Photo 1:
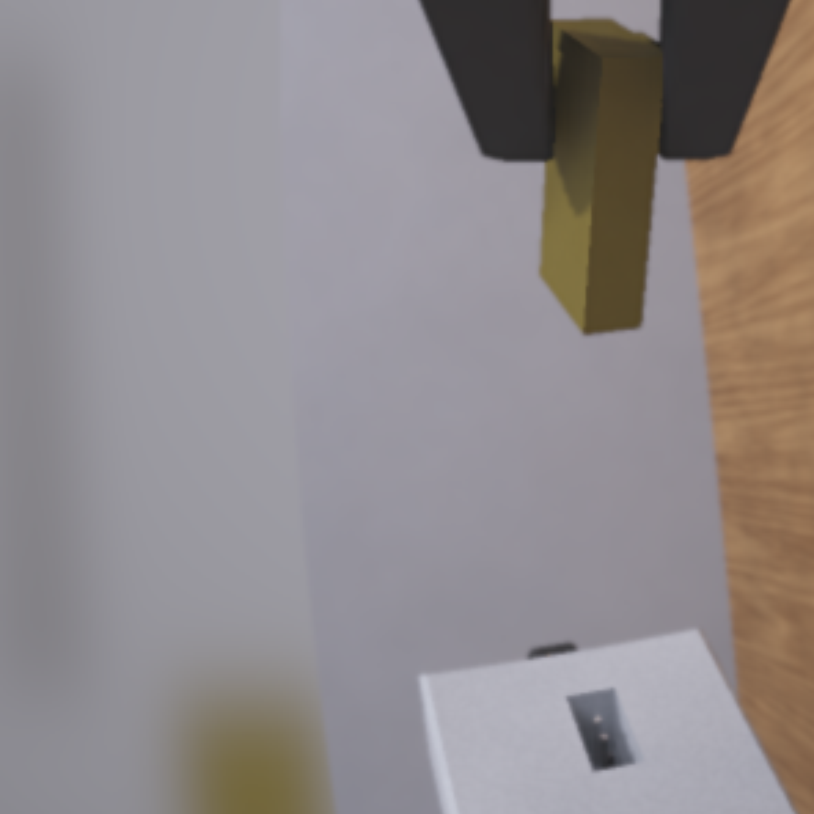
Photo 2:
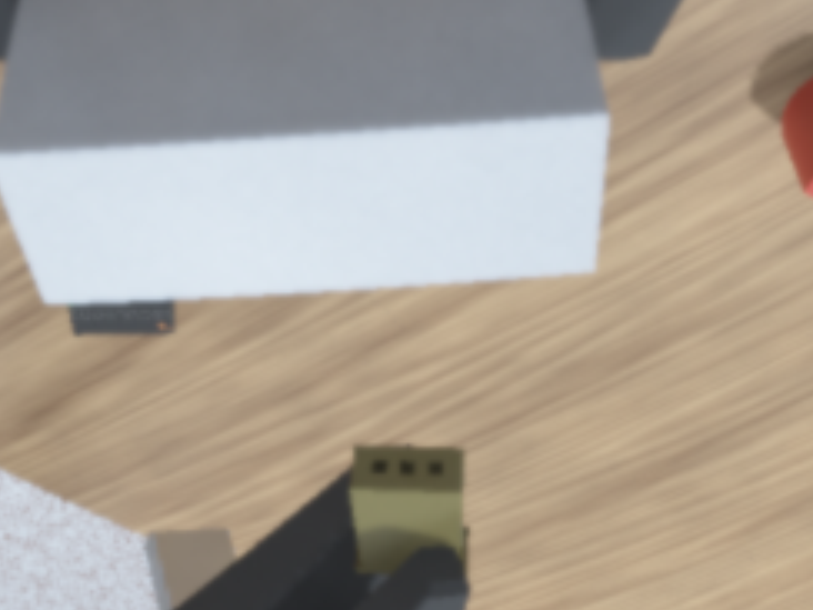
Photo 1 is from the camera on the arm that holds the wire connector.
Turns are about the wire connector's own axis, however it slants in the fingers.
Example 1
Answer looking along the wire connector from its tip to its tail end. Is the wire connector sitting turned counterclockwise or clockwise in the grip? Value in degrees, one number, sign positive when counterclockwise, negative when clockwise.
-21
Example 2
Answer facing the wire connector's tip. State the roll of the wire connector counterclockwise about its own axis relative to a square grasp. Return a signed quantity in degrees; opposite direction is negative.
-21
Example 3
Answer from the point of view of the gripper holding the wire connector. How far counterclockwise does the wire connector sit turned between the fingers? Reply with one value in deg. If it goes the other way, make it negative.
21
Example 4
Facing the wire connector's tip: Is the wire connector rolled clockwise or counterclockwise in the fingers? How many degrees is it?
21° clockwise
